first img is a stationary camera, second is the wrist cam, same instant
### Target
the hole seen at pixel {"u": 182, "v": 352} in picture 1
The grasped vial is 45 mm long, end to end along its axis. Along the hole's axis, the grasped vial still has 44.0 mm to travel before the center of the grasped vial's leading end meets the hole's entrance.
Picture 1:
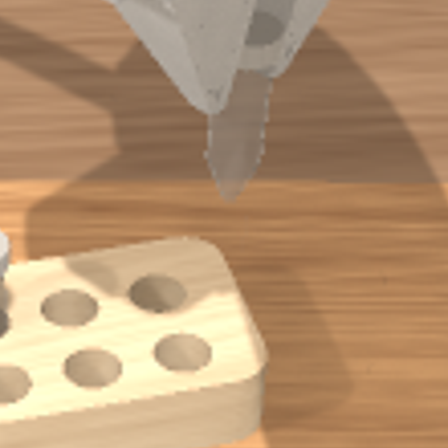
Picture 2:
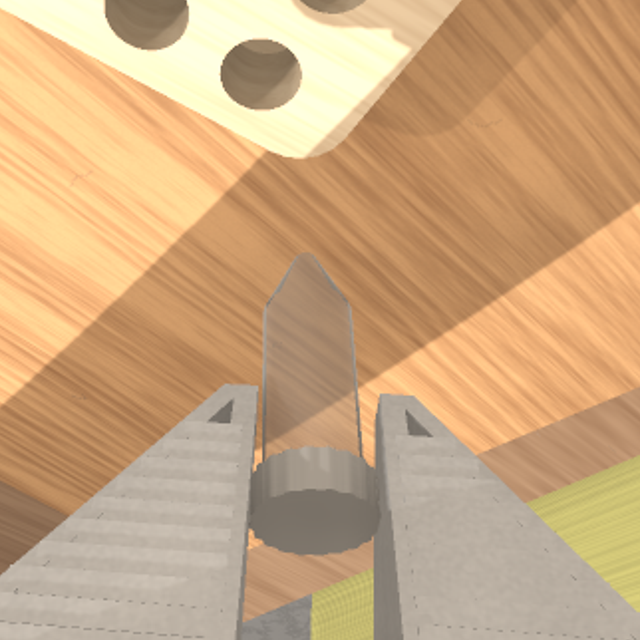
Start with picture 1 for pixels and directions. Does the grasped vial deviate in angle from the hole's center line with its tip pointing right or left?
Left

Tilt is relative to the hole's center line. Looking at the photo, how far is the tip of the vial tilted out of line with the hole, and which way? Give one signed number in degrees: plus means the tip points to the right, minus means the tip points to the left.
-2.2°

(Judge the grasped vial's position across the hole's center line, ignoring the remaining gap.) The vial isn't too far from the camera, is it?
Yes, it is.

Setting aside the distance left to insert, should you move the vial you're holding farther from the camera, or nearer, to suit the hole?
Nearer

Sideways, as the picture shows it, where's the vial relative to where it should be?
Too far right

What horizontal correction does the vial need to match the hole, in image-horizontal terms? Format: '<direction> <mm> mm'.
left 8 mm

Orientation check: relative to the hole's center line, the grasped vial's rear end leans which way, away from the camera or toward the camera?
Away
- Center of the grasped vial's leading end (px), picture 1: (228, 198)
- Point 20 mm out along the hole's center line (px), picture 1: (186, 290)
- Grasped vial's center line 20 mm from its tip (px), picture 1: (237, 124)
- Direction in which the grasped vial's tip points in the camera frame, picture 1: [-0.03, 0.68, 0.74]
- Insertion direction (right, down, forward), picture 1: [0.01, 0.65, 0.76]
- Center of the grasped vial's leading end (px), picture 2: (305, 260)
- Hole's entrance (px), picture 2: (260, 75)
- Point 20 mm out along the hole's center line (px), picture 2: (253, 143)
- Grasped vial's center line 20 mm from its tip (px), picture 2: (309, 363)
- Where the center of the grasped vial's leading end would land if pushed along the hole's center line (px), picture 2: (312, 92)
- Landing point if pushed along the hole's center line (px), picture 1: (218, 340)

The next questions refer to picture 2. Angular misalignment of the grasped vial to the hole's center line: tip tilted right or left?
Left

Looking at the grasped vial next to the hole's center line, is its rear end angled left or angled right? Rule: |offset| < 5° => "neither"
neither
